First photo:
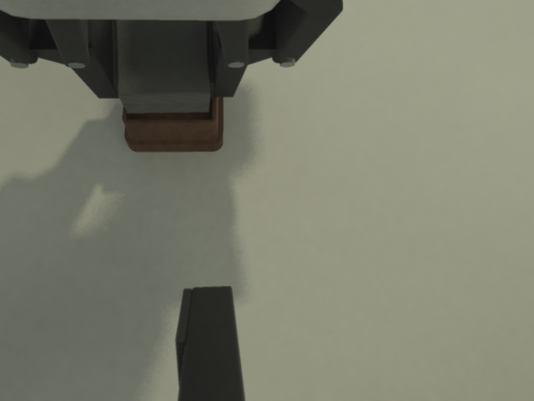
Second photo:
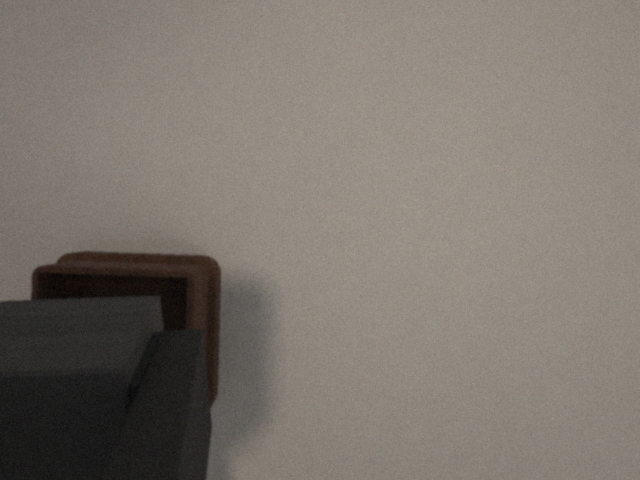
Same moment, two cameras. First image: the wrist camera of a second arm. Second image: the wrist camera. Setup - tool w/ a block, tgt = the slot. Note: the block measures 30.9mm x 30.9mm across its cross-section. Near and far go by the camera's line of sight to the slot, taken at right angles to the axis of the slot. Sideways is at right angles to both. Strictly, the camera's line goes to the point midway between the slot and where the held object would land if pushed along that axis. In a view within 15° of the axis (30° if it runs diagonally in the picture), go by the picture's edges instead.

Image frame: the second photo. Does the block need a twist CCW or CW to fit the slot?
It needs a 3° twist CW.
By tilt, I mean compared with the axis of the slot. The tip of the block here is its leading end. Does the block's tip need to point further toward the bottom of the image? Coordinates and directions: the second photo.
Yes
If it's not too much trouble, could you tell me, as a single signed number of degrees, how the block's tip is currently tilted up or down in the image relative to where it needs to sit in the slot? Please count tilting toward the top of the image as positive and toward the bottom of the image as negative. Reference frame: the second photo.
+17°
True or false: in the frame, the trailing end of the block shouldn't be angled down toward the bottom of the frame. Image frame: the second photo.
True
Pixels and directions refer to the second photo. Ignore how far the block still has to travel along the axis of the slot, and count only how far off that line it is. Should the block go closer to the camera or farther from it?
Closer
